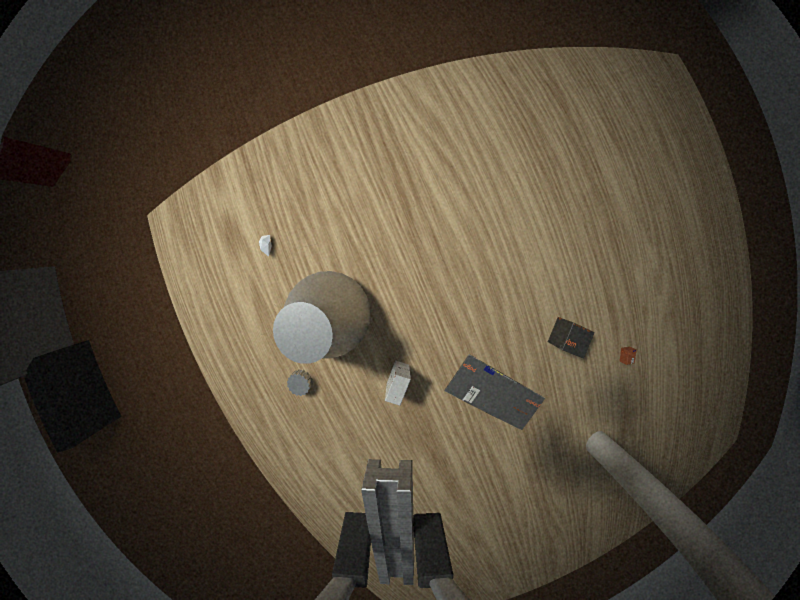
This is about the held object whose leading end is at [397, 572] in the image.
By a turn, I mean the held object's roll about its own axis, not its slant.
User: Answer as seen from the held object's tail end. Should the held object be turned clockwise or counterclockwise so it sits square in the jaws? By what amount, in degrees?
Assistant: counterclockwise, 4°

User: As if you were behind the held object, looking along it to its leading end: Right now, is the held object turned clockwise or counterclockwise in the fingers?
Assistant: clockwise
